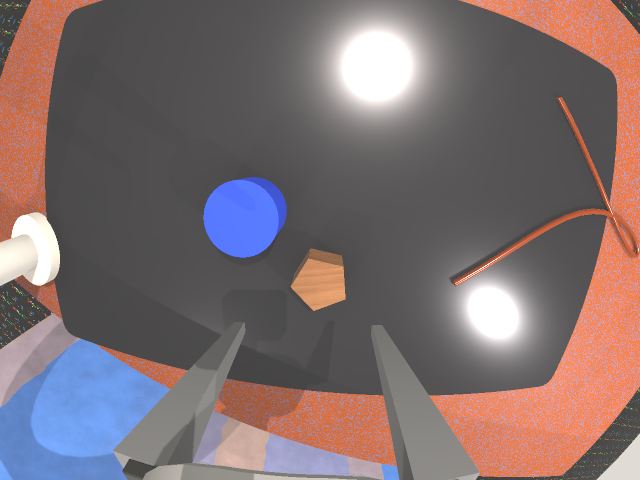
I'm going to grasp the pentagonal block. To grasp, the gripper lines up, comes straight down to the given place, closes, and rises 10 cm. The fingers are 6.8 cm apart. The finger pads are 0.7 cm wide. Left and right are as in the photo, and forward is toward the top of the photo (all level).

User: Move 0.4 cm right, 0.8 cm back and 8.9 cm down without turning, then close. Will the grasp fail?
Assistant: No.
